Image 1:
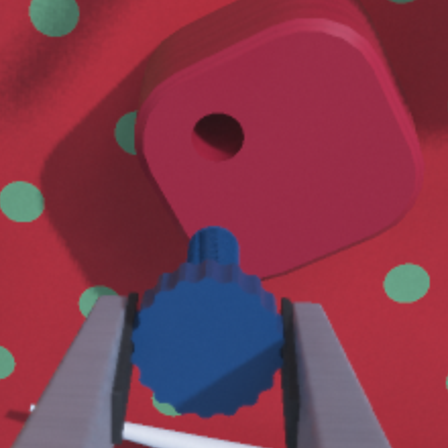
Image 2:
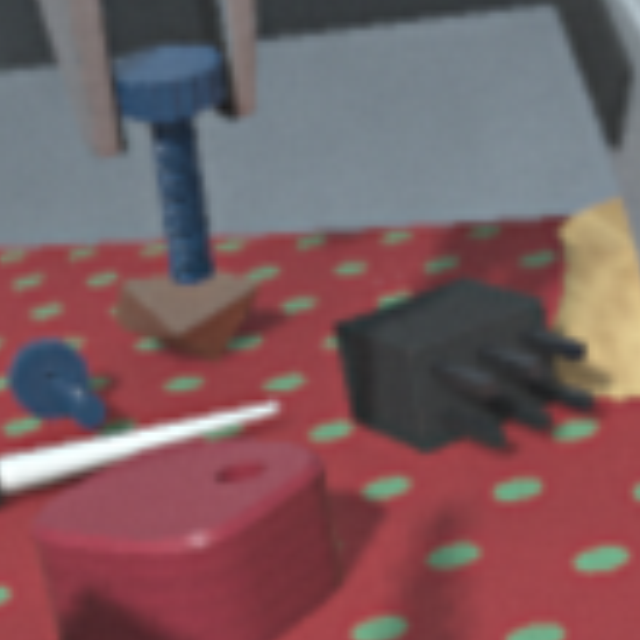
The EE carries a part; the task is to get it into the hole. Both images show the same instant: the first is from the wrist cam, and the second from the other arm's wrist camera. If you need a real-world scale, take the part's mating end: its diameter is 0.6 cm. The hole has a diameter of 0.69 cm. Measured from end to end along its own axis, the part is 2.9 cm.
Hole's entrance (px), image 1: (217, 137)
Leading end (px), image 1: (213, 249)
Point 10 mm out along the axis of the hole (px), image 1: (216, 171)
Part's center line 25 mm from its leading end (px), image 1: (208, 334)
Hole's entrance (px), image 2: (240, 472)
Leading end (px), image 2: (193, 276)
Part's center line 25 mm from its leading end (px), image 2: (167, 91)
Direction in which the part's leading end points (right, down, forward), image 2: [0.16, 0.96, 0.24]
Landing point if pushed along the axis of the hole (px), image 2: (235, 469)
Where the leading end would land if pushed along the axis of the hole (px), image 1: (217, 149)
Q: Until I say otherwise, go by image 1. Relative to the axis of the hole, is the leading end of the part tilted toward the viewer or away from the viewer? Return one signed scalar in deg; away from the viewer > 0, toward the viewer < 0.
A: +10
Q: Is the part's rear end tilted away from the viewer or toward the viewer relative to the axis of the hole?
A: Toward
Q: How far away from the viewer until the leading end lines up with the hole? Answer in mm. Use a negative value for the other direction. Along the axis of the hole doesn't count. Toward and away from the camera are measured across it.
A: -1.7
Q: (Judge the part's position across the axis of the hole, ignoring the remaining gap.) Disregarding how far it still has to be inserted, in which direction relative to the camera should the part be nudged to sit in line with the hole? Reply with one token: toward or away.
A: toward
